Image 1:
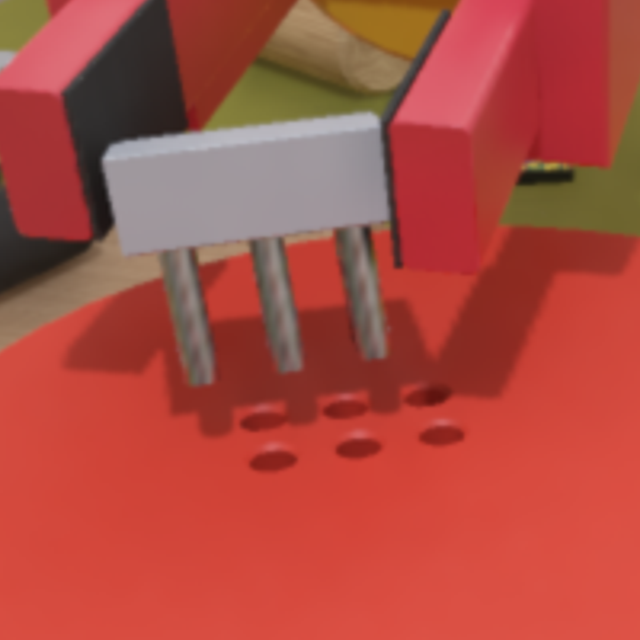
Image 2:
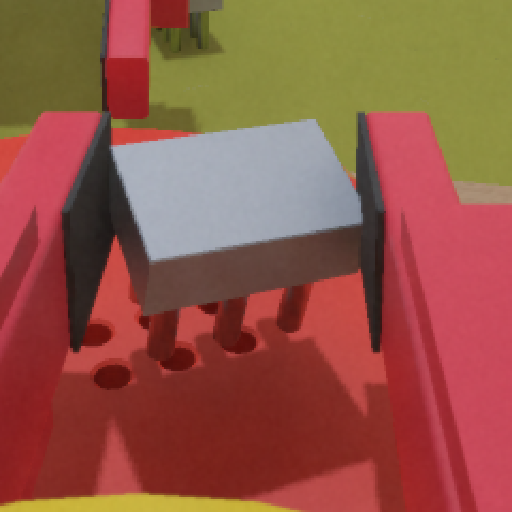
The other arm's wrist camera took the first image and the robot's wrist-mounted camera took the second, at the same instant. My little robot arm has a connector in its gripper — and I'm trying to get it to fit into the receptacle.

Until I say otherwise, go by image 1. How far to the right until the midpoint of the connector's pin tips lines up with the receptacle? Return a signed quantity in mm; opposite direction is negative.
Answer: 7.7
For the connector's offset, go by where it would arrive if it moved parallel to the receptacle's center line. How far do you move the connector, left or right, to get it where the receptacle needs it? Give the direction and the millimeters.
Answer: 7.7 mm right
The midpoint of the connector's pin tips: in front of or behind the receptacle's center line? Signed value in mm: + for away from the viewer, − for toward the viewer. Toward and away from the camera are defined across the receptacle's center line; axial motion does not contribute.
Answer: 5.5
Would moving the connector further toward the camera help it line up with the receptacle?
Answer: Yes
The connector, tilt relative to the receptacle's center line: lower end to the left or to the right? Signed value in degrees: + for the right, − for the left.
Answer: 2.6
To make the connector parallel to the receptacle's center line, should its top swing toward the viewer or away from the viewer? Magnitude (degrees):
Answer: 15.3 degrees toward
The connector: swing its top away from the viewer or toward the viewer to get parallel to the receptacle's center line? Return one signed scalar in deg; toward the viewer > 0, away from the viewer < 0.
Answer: 15.3
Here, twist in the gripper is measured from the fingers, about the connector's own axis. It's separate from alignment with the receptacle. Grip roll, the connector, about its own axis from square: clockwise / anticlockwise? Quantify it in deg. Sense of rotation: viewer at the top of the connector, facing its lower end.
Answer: 21.1 degrees anticlockwise
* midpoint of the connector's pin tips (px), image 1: (288, 360)
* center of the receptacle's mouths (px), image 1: (351, 424)
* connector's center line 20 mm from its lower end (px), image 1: (261, 220)
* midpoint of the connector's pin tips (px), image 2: (215, 308)
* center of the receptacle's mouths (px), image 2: (166, 335)
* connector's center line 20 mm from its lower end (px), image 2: (230, 232)
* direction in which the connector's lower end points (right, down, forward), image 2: [-0.17, 0.78, 0.60]
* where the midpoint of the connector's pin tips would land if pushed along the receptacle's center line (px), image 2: (214, 346)
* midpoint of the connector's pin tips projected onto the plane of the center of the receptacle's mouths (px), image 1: (295, 412)
